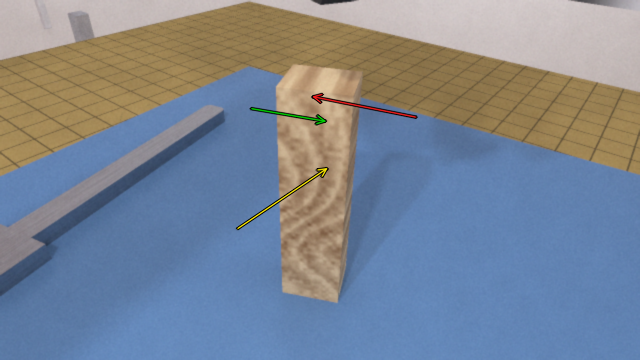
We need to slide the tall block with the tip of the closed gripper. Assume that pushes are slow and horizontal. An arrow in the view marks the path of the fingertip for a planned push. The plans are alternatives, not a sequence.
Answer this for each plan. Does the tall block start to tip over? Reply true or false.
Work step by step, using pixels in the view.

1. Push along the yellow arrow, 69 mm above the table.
Center of mass: (317, 195)
Path: (237, 228) to (326, 168)
The push is 69 mm up, and the edge of the base is 15 mm past the center of mass.
Tipping takes table friction over about 0.2, and most tables have more.
Answer: true

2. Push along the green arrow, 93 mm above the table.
Center of mass: (317, 195)
Path: (251, 108) to (324, 121)
The push is 93 mm up, and the edge of the base is 17 mm past the center of mass.
Tipping takes table friction over about 0.2, and most tables have more.
Answer: true
